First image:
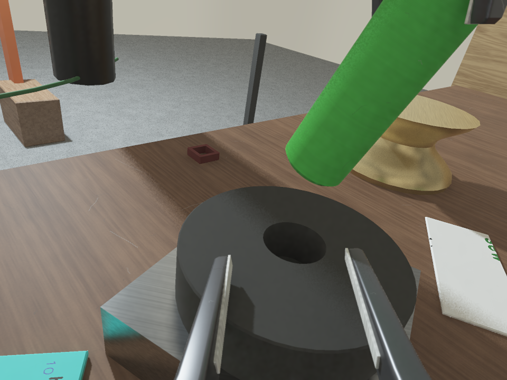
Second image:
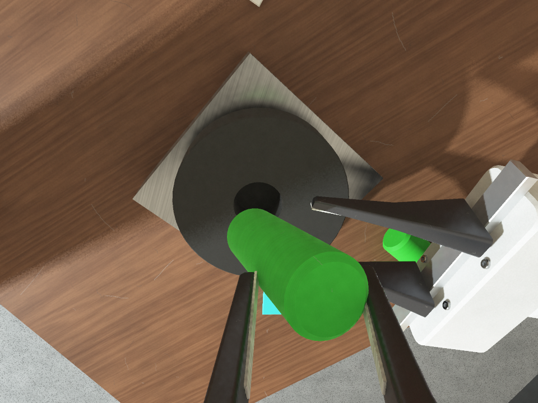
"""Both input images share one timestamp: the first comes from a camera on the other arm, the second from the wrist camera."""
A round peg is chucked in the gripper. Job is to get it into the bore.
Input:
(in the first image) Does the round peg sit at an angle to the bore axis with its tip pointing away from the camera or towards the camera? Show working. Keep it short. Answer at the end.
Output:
If it were straight, the round peg would be seen about 66° from end-on
It's seen about 62° from end-on
Its tail end leans 66 - 62 = 4° towards the camera, so its tip points away from the camera
So: Away

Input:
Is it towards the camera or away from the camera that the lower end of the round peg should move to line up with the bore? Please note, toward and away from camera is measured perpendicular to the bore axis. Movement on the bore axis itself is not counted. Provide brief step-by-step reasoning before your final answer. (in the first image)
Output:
The first image: tip at (310, 166), bore at (294, 241)
The second image: tip at (252, 234), bore at (258, 205)
Let g be the gap along the axis, d the offset away from the first image's camera, and s the offset to the right in the first image
s ≈ -1.3 mm
In the first image it looks 27.0 mm out along the axis: 0.8 g + 0.6 d = 27.0
In the second image it looks -3.9 mm across the axis (right is positive): -0.84 d + 0.55 s = -3.9
Solving: g = 30.9 mm, d = 3.8 mm
So: Towards

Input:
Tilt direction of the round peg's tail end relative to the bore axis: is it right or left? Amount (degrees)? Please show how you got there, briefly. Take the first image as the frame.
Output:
Tip at (310, 166)
50 mm back along its center line: (412, 33)
If it were straight, that would be at (352, 9)
The difference has a component of 63.9 px right
At about 3.73 px/mm, that's 63.9 / 3.73 = 17.1 mm
Its tail end leans asin(17.1 / 50) = 20° that way, so its tip points left
So: 20° right
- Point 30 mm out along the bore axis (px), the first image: (312, 174)
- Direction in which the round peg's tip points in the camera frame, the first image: [-0.45, 0.67, 0.59]
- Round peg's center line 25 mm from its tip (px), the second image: (270, 248)
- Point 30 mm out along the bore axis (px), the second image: (261, 234)
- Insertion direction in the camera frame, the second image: [-0.08, -0.41, 0.91]
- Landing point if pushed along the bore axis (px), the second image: (250, 204)
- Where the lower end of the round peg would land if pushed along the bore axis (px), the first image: (292, 234)
